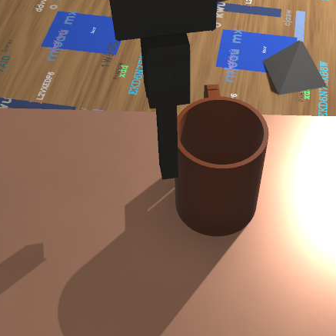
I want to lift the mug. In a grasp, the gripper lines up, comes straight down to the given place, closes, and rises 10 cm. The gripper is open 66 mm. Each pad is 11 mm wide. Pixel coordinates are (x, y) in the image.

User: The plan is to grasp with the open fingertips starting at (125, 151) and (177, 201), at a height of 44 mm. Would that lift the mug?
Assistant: No
